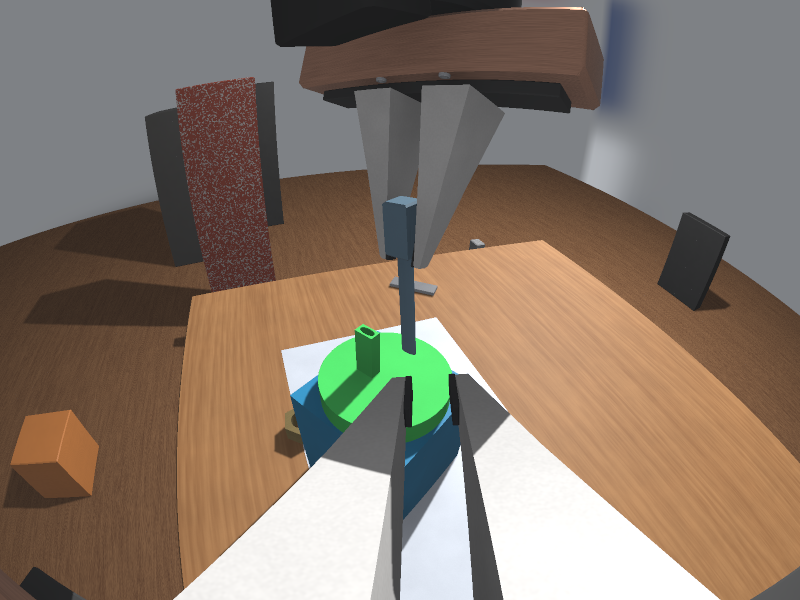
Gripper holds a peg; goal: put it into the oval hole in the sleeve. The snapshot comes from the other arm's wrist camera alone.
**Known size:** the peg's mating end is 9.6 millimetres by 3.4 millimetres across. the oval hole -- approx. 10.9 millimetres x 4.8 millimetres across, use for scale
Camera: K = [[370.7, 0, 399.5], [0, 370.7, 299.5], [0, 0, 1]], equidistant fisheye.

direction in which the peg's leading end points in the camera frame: [0.04, 0.86, 0.51]
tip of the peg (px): (408, 352)
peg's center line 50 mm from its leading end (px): (405, 272)
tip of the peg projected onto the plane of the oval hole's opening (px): (408, 359)
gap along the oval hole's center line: 5.4 mm
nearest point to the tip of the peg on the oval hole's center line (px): (366, 324)

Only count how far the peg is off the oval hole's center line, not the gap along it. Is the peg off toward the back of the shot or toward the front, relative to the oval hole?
Toward the front

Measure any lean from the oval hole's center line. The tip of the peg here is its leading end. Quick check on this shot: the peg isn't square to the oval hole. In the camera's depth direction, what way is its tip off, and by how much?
Toward the camera, 3.6°

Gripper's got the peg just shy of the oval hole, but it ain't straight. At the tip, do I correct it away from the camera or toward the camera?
Away
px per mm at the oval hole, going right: 1.6
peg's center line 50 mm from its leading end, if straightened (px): (414, 275)
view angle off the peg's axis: 51.0°

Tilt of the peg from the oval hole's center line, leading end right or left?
right
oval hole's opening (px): (367, 331)
